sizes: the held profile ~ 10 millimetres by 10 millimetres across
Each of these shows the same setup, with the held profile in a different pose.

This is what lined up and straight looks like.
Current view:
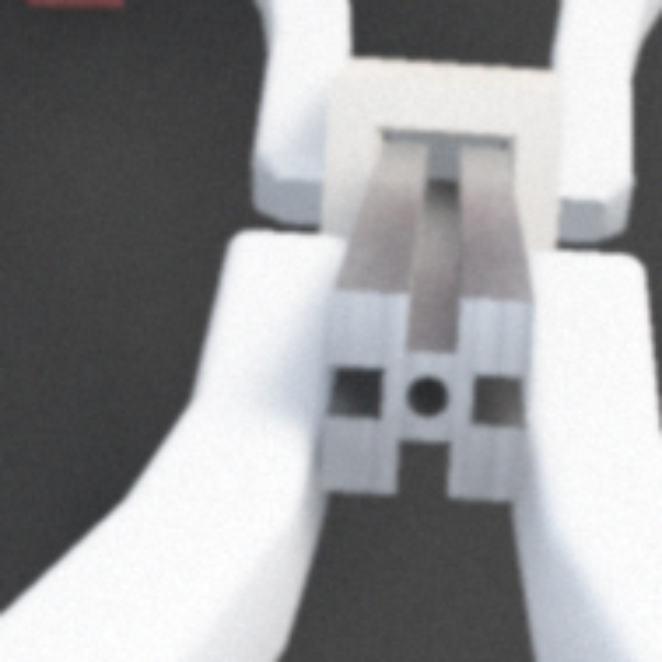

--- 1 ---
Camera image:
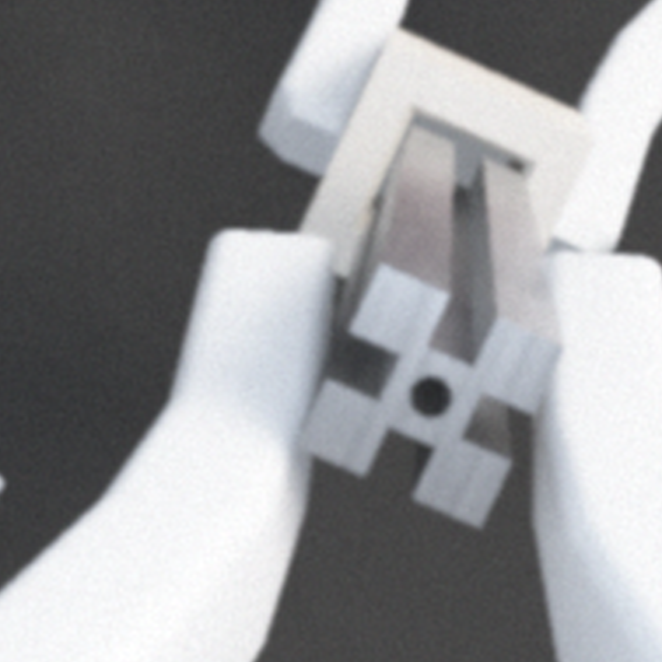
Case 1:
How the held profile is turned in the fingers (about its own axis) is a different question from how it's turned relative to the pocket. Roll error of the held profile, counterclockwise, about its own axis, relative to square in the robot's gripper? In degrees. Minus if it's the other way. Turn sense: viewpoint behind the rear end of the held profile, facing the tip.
-21
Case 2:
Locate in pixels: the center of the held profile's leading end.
[442, 206]
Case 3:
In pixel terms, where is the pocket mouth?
[443, 196]

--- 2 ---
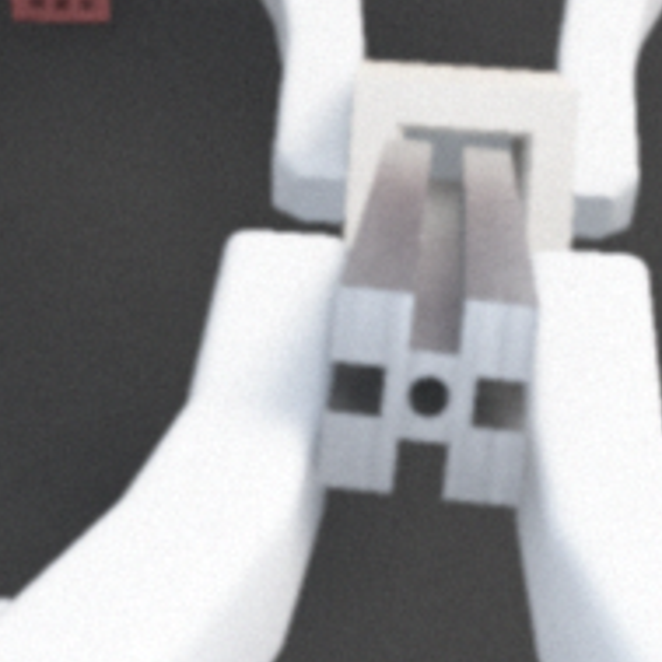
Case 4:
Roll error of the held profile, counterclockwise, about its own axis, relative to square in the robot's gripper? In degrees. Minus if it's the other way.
-3
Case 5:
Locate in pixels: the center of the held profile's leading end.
[441, 206]
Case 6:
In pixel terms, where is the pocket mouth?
[460, 196]

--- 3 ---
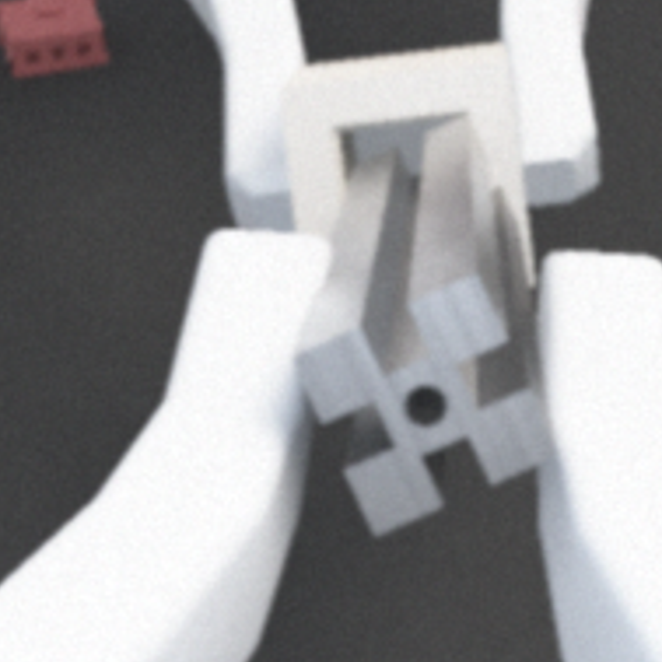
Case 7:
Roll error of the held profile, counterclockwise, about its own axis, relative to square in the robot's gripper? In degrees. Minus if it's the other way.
28
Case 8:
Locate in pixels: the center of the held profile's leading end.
[437, 195]
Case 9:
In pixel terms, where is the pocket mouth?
[407, 187]

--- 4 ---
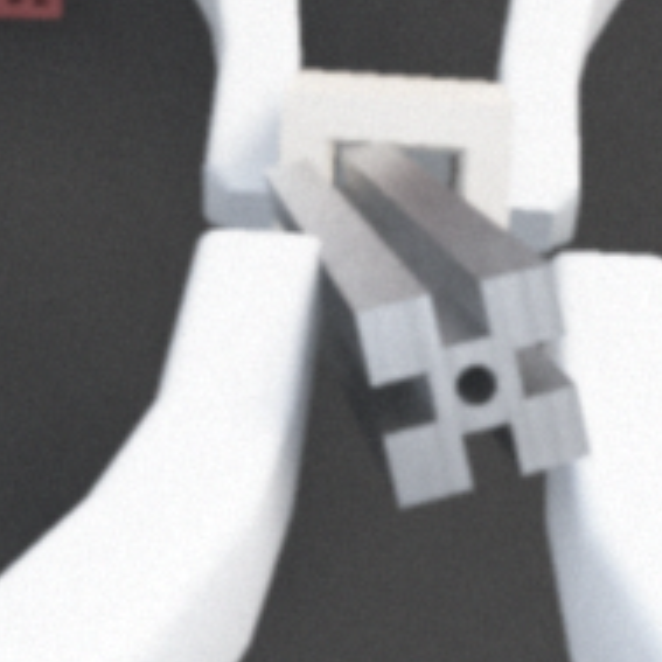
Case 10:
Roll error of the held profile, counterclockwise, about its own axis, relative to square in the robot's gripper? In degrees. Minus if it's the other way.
16
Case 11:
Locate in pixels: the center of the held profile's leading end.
[338, 214]
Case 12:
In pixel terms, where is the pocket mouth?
[392, 212]

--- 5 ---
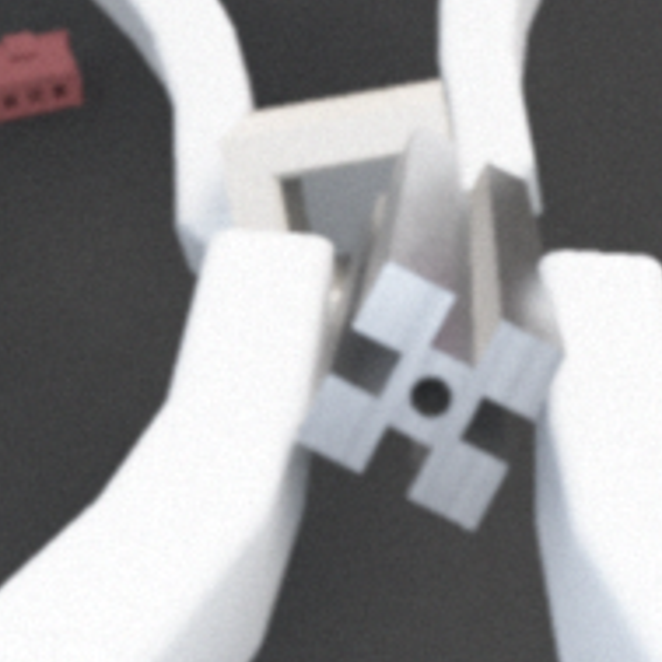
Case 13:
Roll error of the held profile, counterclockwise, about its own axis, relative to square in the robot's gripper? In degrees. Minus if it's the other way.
-24
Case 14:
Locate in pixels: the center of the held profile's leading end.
[442, 206]
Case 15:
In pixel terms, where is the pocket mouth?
[348, 229]

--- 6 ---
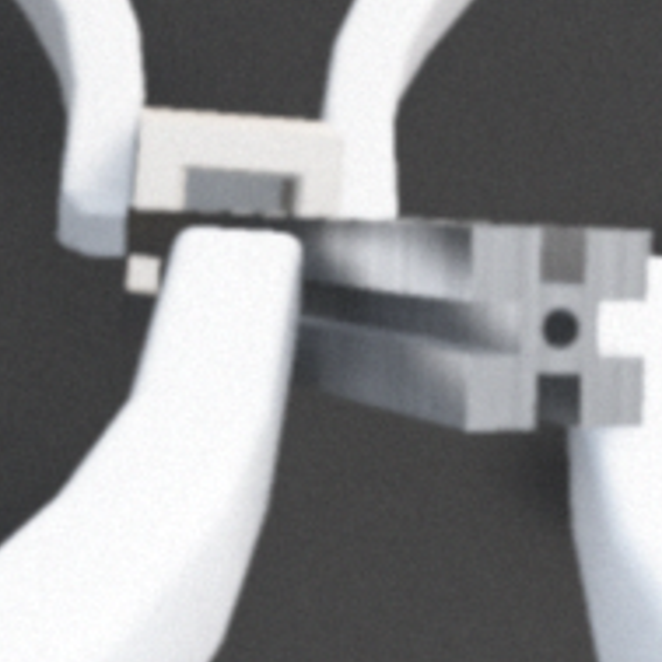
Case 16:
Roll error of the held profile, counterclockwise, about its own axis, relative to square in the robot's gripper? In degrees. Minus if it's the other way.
2
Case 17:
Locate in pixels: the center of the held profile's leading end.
[185, 272]
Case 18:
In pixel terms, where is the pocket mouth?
[237, 230]

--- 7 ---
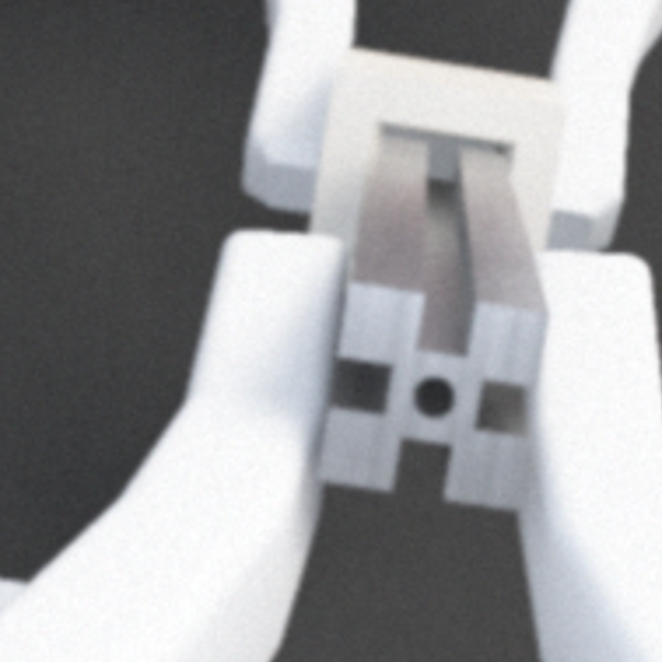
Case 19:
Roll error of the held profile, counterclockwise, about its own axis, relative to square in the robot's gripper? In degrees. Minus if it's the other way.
-6
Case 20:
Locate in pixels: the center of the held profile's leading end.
[432, 205]
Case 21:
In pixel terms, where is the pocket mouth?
[433, 202]
